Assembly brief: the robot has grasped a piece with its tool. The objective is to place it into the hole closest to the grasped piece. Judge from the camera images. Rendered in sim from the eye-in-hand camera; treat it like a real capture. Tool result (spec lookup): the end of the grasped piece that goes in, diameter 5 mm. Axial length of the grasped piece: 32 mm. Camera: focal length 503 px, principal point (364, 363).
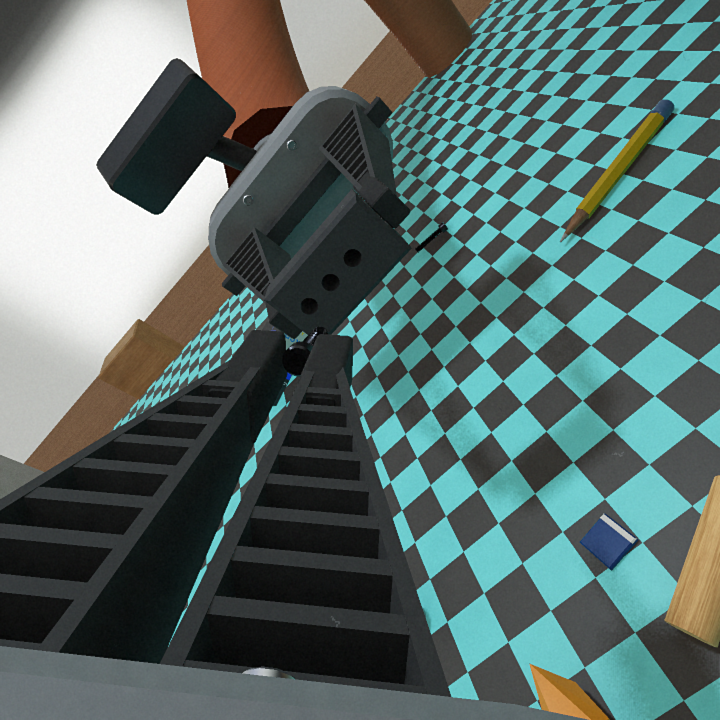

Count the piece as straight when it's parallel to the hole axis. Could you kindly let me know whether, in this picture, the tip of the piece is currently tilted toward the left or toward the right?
The tip is tilted toward the right.

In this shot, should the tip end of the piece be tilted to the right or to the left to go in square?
It should be tilted to the left.

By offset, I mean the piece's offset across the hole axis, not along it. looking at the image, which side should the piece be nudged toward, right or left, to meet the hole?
left

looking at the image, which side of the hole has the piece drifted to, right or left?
right

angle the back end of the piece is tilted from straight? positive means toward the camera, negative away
+9°
